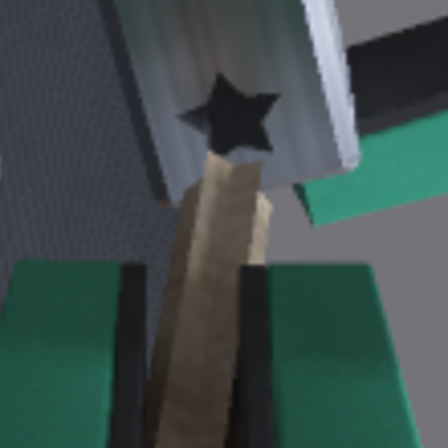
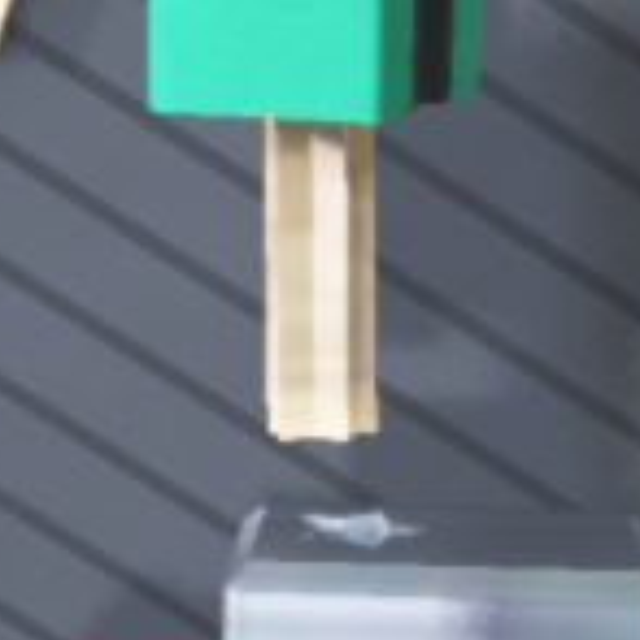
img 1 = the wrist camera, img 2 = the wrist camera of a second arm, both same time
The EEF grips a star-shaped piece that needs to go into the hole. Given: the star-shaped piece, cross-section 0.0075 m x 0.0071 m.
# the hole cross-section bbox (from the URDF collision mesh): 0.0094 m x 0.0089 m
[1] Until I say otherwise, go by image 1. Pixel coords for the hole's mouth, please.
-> (231, 120)
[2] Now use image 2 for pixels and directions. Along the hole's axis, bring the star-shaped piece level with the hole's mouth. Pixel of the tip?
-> (318, 524)
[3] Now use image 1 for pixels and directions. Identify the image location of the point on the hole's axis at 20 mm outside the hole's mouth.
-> (235, 242)
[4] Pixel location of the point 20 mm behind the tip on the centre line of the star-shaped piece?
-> (206, 330)
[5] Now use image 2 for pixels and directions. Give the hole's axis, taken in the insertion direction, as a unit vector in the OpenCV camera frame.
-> [-0.01, 0.96, 0.26]
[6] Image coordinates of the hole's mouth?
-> (355, 529)
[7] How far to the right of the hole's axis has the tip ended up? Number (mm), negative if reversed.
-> -2.6
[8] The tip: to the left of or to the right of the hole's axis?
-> left
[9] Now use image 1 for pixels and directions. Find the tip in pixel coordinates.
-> (229, 186)
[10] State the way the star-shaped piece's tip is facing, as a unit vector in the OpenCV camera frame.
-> [0.13, -0.52, 0.84]
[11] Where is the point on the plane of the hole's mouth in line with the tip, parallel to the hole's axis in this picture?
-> (228, 148)
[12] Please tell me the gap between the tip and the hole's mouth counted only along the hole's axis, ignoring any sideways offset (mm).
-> 6.6
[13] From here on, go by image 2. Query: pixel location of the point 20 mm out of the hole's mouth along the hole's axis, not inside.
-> (360, 243)
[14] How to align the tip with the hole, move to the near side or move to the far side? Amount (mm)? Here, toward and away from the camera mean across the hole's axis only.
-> 1.0 mm to the near side
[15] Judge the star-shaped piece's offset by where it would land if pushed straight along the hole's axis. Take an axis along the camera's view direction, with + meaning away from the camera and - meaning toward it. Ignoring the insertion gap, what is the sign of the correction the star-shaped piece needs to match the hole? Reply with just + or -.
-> -
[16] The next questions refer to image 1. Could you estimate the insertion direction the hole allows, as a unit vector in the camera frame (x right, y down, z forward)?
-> [0.03, -0.48, 0.88]
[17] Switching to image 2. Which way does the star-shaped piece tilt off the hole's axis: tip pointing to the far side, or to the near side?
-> near side
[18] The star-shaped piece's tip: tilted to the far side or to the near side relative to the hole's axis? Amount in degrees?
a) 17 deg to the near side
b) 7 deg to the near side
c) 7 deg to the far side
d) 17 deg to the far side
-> b
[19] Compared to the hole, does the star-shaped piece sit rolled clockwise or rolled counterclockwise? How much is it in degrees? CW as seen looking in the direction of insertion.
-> 14 deg counterclockwise
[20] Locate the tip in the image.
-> (319, 433)
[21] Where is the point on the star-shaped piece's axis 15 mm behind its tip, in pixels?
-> (317, 215)
